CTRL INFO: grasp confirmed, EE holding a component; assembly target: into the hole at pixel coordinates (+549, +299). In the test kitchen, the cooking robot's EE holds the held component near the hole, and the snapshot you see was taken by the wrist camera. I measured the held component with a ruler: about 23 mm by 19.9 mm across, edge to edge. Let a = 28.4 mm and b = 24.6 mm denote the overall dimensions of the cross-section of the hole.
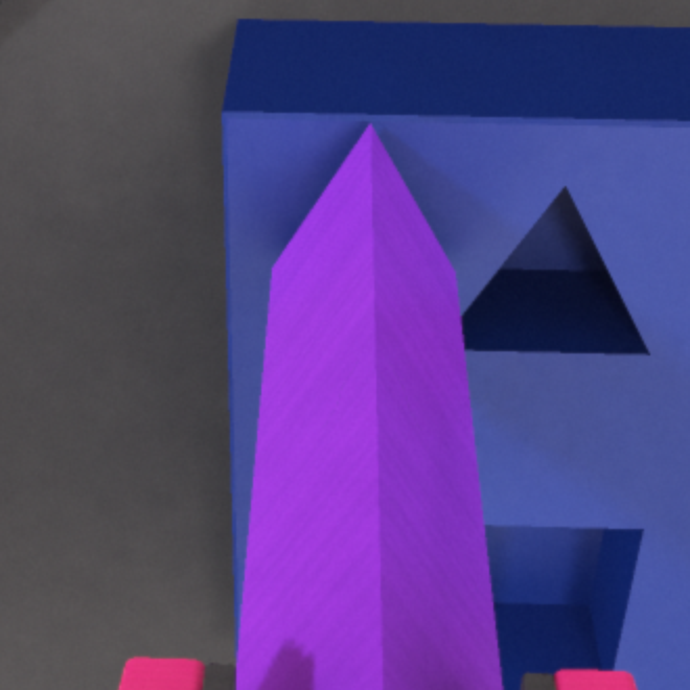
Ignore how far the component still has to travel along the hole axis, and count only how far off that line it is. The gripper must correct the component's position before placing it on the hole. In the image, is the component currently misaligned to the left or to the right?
To the left

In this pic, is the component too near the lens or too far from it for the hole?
Too near

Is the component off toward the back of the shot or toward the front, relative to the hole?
Toward the front
